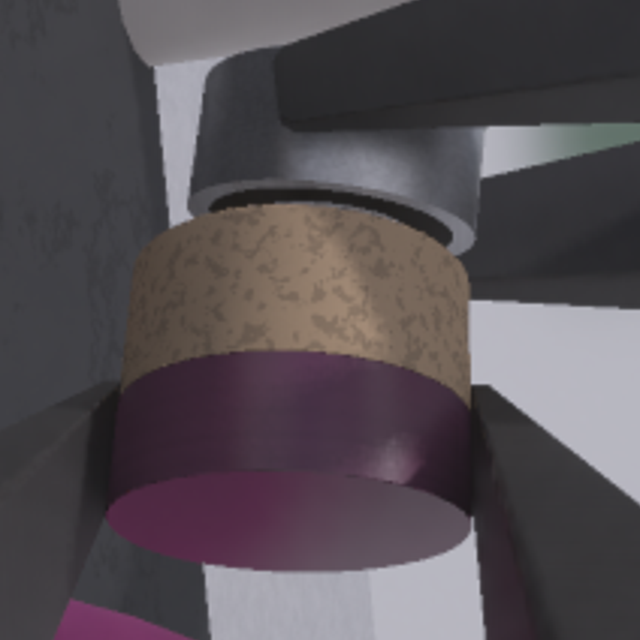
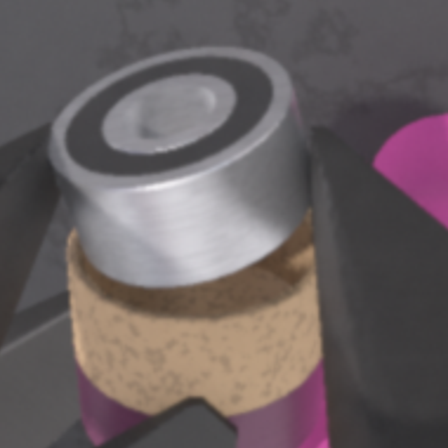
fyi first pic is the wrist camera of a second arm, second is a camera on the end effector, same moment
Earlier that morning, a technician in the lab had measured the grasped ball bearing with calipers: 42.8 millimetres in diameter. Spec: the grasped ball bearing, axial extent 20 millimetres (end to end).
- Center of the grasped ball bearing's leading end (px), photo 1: (331, 226)
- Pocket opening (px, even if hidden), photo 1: (302, 286)
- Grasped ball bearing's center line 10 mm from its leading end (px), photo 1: (339, 162)
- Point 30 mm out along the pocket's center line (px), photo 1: (310, 113)
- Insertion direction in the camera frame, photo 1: [-0.01, 0.90, -0.44]
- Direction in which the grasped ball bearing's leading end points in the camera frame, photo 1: [-0.10, 0.97, -0.22]
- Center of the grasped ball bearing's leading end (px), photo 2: (197, 202)
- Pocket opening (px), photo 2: (199, 237)
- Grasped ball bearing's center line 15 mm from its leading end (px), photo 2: (175, 133)
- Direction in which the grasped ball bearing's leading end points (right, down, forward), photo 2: [0.21, 0.85, 0.47]
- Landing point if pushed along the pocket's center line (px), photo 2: (198, 249)
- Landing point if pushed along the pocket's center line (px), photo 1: (329, 286)

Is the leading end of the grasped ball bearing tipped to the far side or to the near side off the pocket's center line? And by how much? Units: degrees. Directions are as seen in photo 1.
Far side, 13°

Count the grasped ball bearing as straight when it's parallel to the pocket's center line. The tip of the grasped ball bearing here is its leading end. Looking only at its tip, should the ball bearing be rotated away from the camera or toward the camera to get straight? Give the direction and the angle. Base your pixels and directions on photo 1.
Toward the camera, 13°

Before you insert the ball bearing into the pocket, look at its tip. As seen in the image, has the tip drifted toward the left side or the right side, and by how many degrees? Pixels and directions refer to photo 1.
The left side, 4 degrees

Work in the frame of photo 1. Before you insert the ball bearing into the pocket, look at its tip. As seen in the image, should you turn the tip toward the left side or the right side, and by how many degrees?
The right side, 4 degrees
